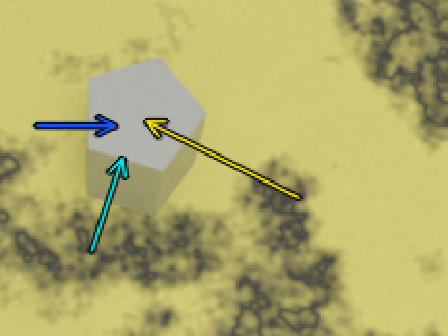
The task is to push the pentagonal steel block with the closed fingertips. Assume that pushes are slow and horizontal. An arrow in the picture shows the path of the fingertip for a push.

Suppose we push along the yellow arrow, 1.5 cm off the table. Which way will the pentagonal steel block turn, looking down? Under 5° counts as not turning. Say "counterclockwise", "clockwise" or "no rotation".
counterclockwise
